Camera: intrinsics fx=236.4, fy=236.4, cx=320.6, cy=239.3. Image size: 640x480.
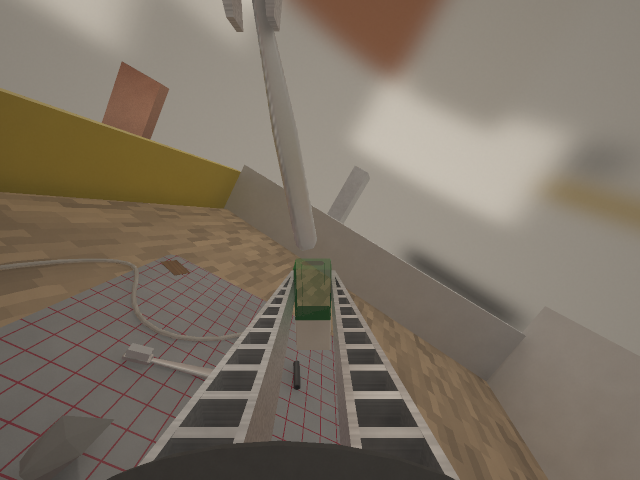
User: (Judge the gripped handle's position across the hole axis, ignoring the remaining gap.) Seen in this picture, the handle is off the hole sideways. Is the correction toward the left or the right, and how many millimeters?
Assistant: Toward the right, 3 mm

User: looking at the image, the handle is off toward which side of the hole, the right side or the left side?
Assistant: the left side

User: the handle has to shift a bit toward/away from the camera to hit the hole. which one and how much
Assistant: away, 8 mm

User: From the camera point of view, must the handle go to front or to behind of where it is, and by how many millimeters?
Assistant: To behind, 8 mm

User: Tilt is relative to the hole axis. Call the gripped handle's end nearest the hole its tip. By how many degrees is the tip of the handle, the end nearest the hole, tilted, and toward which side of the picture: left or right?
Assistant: 9.5° to the right

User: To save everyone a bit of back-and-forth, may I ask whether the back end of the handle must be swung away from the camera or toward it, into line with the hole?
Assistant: Toward

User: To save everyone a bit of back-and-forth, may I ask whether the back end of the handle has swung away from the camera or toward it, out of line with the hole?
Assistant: Away
